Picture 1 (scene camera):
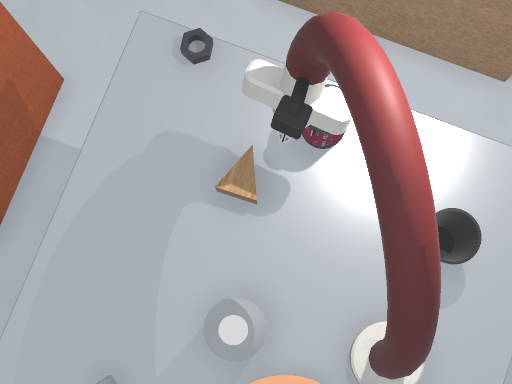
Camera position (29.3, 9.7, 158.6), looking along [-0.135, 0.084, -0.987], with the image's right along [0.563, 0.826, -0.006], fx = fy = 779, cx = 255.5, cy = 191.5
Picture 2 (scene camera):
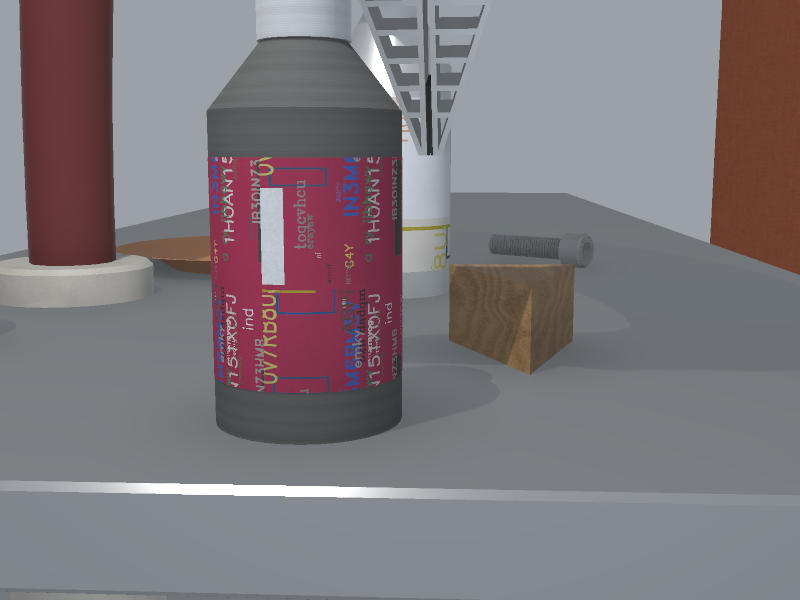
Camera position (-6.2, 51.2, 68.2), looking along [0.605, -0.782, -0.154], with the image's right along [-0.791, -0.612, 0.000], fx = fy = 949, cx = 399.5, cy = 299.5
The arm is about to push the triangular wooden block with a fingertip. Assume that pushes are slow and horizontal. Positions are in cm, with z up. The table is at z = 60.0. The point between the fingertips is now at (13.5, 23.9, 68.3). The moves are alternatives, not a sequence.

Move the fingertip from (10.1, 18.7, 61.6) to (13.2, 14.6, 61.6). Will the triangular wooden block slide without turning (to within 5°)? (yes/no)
no

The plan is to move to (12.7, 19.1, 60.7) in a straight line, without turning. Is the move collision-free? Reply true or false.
false

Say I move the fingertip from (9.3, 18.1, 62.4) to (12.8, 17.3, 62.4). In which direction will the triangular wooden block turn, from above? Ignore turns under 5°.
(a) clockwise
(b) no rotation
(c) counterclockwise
b
